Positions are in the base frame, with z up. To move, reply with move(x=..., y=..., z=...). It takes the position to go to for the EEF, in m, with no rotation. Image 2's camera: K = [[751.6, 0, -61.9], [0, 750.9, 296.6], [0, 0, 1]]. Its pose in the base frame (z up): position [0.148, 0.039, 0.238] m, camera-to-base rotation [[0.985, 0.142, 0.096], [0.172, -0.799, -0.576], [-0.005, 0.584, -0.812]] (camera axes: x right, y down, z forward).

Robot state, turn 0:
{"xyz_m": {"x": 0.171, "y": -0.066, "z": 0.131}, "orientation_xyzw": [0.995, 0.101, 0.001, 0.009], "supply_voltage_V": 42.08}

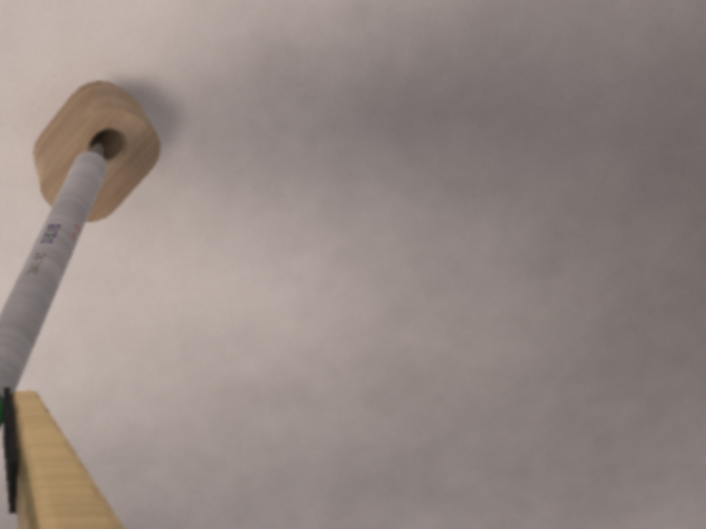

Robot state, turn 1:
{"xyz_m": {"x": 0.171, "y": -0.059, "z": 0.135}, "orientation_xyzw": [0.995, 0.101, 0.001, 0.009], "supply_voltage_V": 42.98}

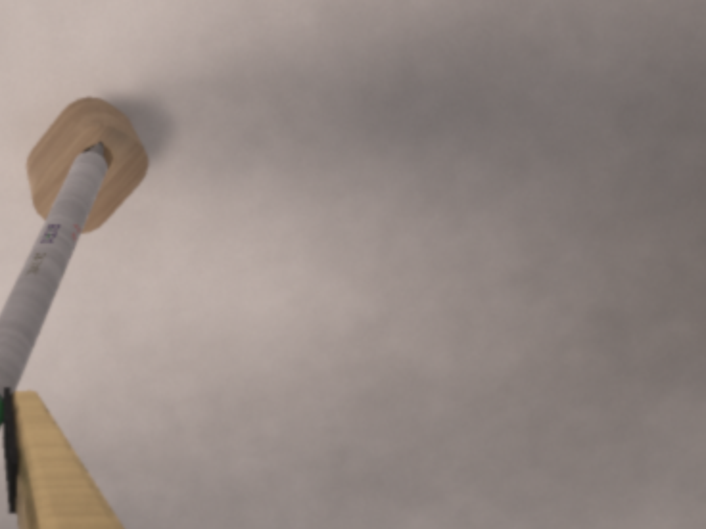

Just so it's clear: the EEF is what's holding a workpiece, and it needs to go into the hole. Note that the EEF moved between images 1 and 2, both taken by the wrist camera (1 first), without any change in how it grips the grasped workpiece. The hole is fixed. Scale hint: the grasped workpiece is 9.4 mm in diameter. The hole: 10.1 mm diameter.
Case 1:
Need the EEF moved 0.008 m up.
move(x=0.171, y=-0.059, z=0.143)
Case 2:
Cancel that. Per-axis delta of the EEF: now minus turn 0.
{"x": 0.000, "y": 0.007, "z": 0.004}
